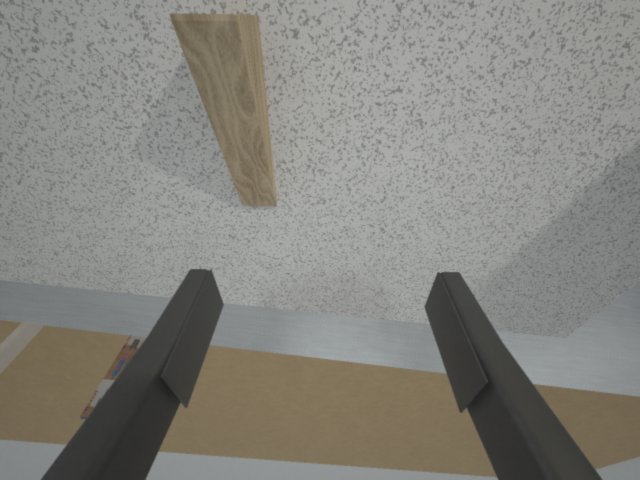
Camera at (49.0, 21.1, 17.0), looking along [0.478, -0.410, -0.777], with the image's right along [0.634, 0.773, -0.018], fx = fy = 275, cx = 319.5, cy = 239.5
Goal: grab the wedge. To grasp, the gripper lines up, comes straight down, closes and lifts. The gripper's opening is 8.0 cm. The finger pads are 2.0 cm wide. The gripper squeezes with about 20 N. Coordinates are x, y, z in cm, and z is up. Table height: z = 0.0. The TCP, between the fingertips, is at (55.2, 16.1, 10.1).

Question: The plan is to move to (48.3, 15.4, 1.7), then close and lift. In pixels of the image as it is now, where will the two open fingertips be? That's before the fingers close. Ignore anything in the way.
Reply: (150, 93) and (308, 94)

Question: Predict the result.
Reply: It's held firmly, and lifts cleanly.

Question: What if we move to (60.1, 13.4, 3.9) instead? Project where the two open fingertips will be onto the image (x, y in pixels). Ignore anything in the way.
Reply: (280, 271) and (398, 272)

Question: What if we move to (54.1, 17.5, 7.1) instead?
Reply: (241, 206) and (429, 207)

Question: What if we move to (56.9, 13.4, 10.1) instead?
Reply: (213, 332) and (392, 335)

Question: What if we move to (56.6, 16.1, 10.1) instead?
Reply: (246, 306) and (446, 308)

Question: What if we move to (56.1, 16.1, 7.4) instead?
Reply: (251, 254) and (422, 256)

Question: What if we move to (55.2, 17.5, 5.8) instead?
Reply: (264, 206) and (431, 207)

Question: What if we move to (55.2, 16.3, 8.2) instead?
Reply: (234, 251) and (421, 253)

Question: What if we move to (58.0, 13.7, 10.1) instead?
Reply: (235, 340) and (408, 343)
